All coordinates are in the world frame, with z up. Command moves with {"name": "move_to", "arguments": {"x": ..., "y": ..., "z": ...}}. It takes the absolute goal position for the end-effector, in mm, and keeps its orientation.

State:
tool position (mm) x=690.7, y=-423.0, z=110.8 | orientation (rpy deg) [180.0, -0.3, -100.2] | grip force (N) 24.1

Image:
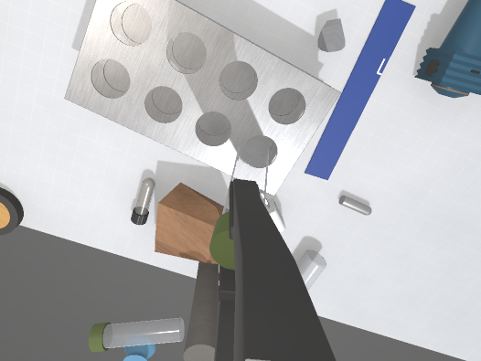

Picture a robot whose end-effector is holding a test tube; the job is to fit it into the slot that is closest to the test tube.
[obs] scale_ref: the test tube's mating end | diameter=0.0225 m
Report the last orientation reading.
[180.0, -0.3, -100.2]
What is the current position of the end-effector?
x=690.7, y=-423.0, z=110.8
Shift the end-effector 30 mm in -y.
{"name": "move_to", "arguments": {"x": 690.7, "y": -453.0, "z": 110.8}}
